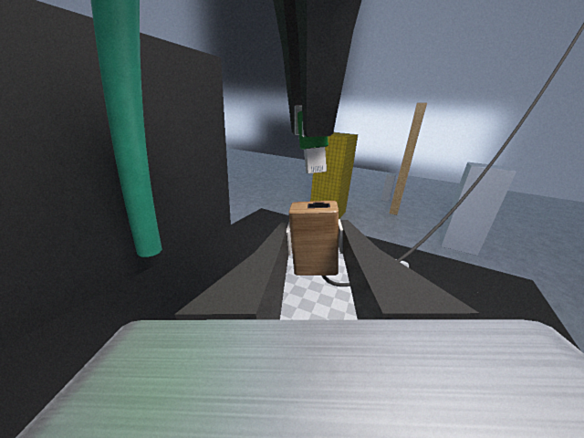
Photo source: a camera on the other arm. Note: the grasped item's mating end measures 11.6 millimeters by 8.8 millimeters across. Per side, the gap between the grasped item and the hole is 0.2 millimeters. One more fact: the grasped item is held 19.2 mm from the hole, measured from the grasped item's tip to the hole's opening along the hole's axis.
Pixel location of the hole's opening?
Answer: (318, 205)
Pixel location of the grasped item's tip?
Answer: (316, 172)
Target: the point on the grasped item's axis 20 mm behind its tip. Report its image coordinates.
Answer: (313, 139)
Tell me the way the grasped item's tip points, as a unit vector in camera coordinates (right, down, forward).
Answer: [0.10, 0.96, 0.25]
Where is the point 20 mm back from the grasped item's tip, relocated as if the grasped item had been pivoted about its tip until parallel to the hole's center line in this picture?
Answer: (314, 139)
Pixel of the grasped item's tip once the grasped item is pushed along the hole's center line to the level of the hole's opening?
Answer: (317, 201)
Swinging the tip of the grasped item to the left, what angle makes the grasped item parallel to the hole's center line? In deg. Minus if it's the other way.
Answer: 2.4
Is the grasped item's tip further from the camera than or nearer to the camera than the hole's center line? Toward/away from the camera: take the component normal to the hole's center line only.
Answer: further
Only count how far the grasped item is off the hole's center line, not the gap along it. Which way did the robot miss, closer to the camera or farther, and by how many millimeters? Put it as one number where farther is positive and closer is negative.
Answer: +9.1 mm
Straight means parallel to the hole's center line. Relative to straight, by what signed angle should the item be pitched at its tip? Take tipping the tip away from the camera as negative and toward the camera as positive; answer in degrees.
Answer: -7.6°
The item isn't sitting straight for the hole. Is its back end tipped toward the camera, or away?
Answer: Away
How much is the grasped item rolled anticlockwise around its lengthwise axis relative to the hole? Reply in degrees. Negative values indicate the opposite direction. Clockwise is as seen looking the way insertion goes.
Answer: 17.0
